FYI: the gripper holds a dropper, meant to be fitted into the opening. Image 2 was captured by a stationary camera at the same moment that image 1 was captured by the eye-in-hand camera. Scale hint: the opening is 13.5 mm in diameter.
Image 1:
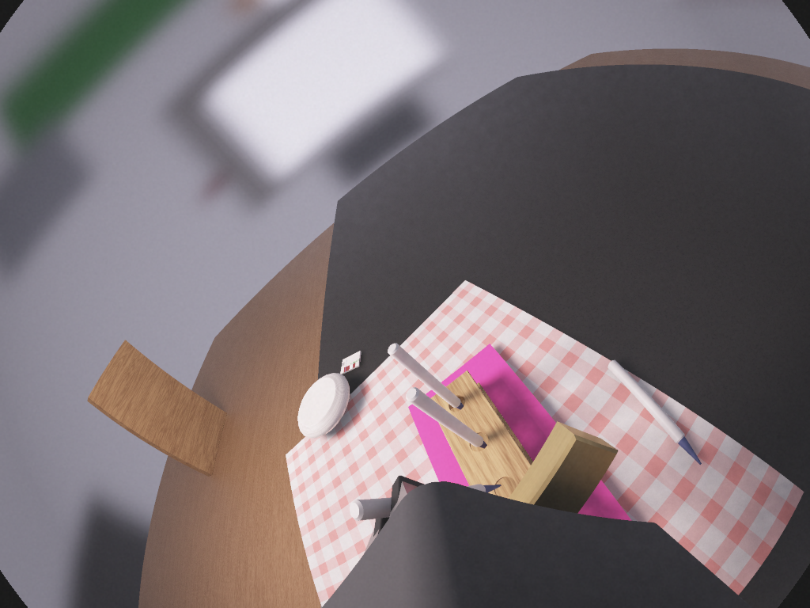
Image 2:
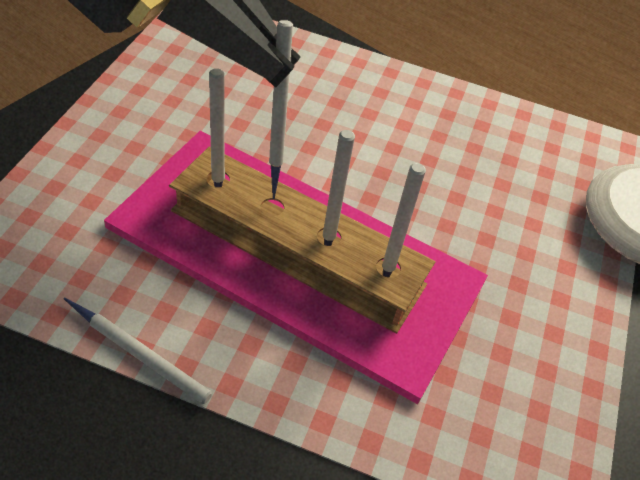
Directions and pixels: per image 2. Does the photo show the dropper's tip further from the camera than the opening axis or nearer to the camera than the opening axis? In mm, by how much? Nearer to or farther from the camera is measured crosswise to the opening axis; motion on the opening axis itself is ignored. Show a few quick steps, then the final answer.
Image 2: leading end at (273, 198), opening at (272, 207)
Image 1: leading end at (500, 485), opening at (504, 487)
Let g be the gap along the axis, d the offset away from image 2's camera, and s the offset to the right in image 2
s ≈ 0.3 mm
In image 2 it looks 4.6 mm out along the axis: 0.66 g + 0.75 d = 4.6
In image 1 it looks -0.1 mm across the axis (down is positive): 1.0 d - 0.06 s = -0.1
Solving: g = 7.1 mm, d = -0.1 mm
Answer: Nearer, 0.1 mm

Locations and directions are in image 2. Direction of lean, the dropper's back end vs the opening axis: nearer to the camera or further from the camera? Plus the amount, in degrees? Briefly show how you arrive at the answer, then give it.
If it were straight, the dropper would be seen about 42° from end-on
It's seen about 60° from end-on
Its back end leans 60 - 42 = 18° further from the camera, so its leading end points nearer to the camera
Answer: Further, 18°
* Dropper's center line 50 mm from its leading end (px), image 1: (445, 498)
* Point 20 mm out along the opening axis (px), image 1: (492, 482)
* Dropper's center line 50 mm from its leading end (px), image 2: (279, 114)
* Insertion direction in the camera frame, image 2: [-0.10, 0.62, 0.78]
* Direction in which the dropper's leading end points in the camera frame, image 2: [-0.09, 0.83, 0.55]
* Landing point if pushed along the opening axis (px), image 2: (273, 207)
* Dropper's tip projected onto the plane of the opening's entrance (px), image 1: (504, 487)
